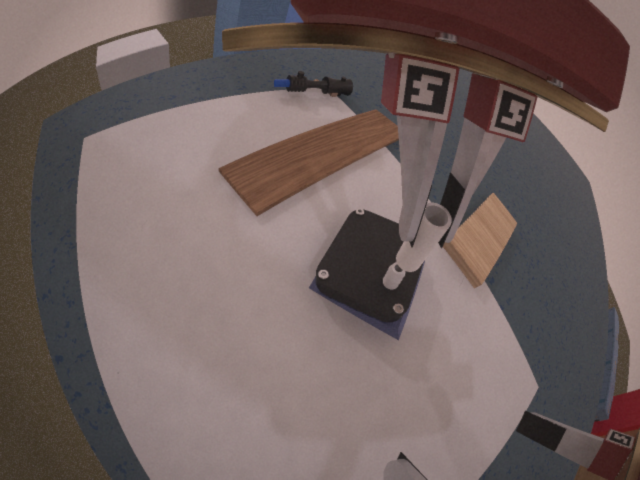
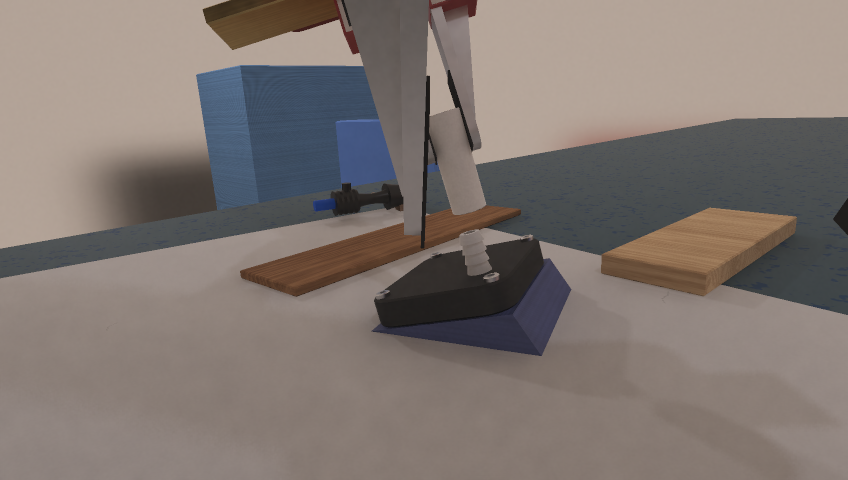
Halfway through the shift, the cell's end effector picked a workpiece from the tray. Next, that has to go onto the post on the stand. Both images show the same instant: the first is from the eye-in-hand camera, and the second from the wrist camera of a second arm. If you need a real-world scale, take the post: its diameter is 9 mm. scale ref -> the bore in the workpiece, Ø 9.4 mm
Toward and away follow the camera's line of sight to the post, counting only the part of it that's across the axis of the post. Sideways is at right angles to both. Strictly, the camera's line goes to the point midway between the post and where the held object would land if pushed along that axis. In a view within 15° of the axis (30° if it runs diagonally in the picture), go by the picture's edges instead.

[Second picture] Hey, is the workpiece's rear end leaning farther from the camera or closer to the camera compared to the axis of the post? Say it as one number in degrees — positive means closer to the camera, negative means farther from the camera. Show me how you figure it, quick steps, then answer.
If it were straight, the workpiece would be seen about 83° from end-on
It's seen about 78° from end-on
Its rear end leans 83 - 78 = 5° closer to the camera, so its leading end points farther from the camera
Final answer: 5
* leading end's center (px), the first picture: (408, 260)
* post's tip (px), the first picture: (398, 268)
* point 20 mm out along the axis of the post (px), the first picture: (412, 244)
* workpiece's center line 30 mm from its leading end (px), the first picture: (432, 223)
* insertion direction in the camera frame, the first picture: [-0.05, 0.59, 0.81]
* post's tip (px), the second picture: (469, 232)
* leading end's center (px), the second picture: (469, 209)
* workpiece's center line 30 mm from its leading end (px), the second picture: (445, 126)
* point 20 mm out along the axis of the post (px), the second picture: (454, 177)
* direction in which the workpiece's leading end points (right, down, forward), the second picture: [0.29, 0.93, 0.23]
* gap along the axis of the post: 7.9 mm
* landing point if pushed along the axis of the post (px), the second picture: (475, 230)
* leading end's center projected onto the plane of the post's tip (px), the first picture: (403, 268)
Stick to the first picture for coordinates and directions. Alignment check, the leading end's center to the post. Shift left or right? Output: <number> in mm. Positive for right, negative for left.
-2.0
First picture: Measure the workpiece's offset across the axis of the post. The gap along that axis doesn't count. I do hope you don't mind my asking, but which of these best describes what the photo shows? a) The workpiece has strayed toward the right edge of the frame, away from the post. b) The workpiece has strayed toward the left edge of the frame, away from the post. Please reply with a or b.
a
